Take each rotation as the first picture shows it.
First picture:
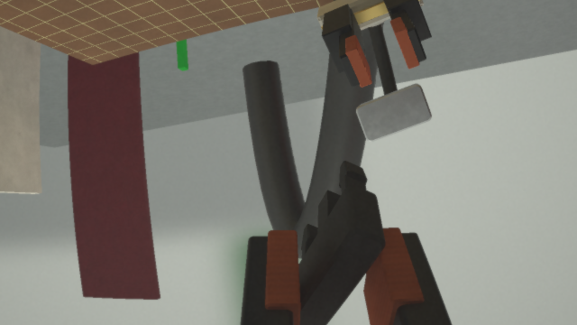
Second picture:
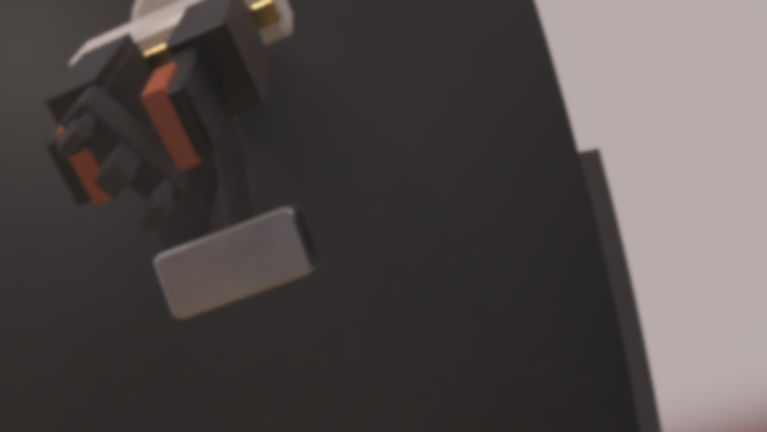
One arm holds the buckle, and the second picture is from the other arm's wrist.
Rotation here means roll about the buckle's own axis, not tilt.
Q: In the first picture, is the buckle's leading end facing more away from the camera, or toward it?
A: away

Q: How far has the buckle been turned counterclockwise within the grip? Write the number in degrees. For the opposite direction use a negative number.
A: -24
